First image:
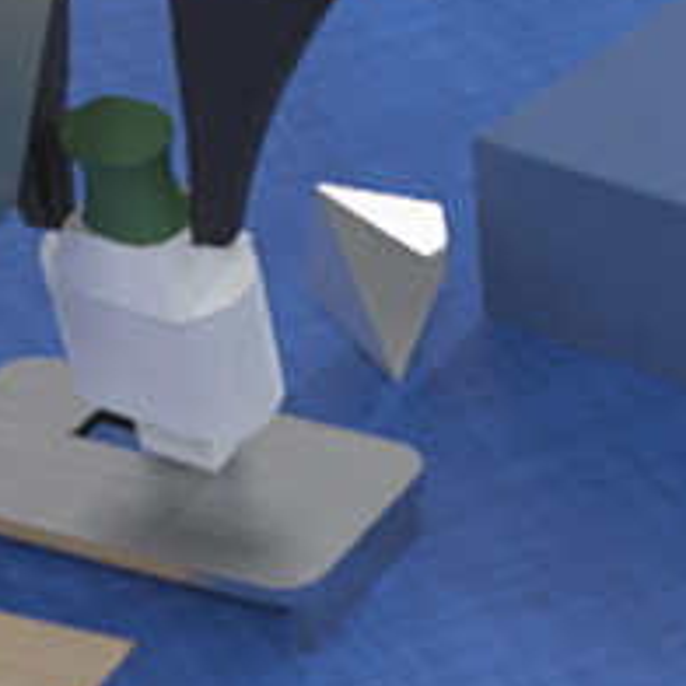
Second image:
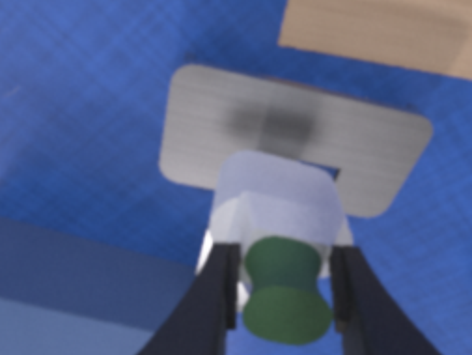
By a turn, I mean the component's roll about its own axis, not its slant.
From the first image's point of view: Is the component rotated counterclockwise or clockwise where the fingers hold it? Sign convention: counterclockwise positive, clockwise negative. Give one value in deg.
-15.0

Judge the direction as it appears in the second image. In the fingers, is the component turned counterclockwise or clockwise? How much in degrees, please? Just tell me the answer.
15.0 degrees clockwise
